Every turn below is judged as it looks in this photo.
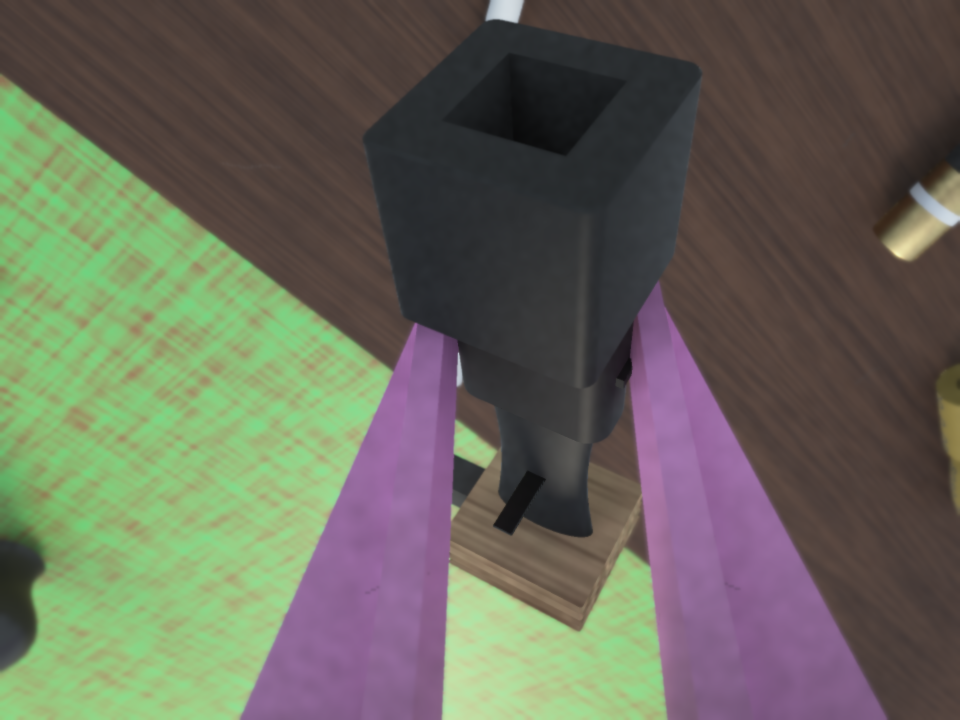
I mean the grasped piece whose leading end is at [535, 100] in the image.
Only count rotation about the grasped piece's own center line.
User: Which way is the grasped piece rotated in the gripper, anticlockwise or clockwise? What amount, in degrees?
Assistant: 29° clockwise

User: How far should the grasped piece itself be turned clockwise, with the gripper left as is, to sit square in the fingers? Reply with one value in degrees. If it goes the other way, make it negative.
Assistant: -29
